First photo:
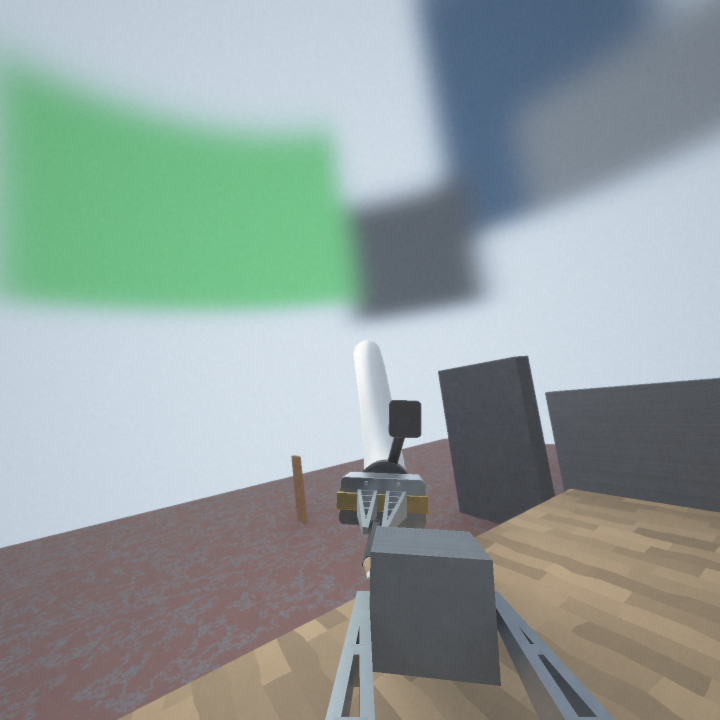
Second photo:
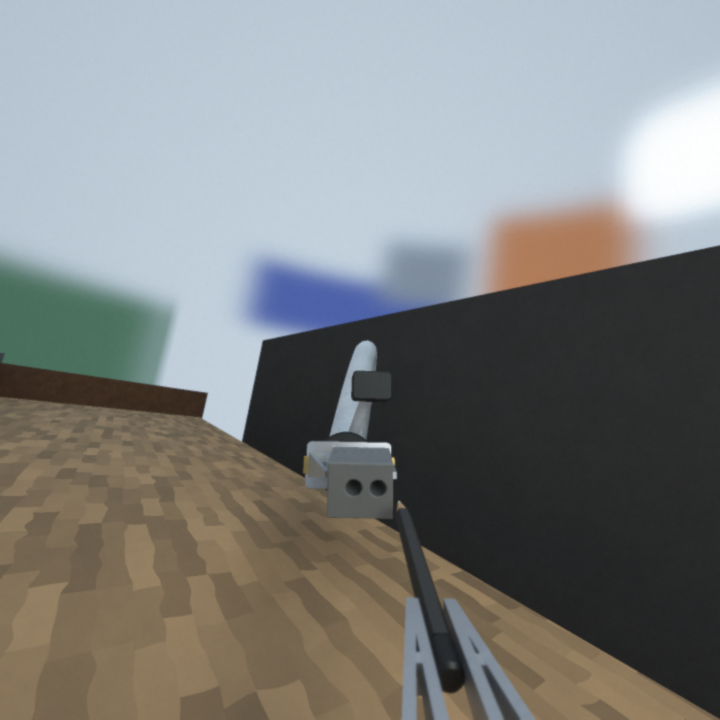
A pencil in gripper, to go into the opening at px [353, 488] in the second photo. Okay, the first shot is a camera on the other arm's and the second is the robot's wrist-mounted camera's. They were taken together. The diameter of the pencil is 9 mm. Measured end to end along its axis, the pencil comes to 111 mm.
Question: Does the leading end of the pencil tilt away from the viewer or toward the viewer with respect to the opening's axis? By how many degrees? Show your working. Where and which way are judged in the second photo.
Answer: If it were straight, the pencil would be seen about 24° from end-on
It's seen about 25° from end-on
Its back end leans 25 - 24 = 1° away from the viewer, so its leading end points toward the viewer
Answer: 1° toward
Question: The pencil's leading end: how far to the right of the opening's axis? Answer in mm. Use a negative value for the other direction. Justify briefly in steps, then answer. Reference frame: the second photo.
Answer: Leading end at (398, 501), opening at (353, 488)
Gap along the axis ≈ 2.2 mm
Pushed straight in, it lands at (398, 500)
Its miss has a component of 43.7 px to the right
Scale that way ≈ 1.59 px/mm
Offset = 43.7 / 1.59 = 27.5 mm
Answer: +27.5
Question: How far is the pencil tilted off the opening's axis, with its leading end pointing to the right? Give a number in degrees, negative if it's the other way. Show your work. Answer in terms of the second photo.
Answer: Leading end at (398, 501)
50 mm back along its center line: (412, 550)
If it were straight, that would be at (410, 547)
The difference has a component of 2.6 px to the right
At about 2.15 px/mm, that's 2.6 / 2.15 = 1.2 mm
Its back end leans asin(1.2 / 50) = 1° that way, so its leading end points to the left
Answer: -1
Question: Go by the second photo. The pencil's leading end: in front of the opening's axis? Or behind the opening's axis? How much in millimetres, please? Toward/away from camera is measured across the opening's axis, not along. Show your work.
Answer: The second photo: leading end at (398, 501), opening at (353, 488)
The first photo: leading end at (368, 578), opening at (432, 567)
Let g be the gap along the axis, d the offset away from the second photo's camera, and s the offset to the right in the second photo
s ≈ 27.5 mm
In the second photo it looks 5.2 mm out along the axis: 0.36 g + 0.92 d - 0.16 s = 5.2
In the first photo it looks 2.0 mm out along the axis: 0.32 g - 0.88 d + 0.35 s = 2.0
Solving: g = 2.3 mm, d = 9.5 mm
Answer: 9.5 mm behind
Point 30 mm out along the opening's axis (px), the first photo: (426, 546)
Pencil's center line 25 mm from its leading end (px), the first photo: (371, 560)
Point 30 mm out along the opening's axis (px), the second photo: (351, 510)
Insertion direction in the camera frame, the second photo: [0.02, 0.01, 1.00]
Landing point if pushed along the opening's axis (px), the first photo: (368, 580)
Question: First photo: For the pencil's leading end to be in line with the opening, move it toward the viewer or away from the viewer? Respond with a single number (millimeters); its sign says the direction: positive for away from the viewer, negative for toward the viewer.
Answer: -6.0
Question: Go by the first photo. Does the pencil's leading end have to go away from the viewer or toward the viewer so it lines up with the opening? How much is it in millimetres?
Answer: 6.0 mm toward
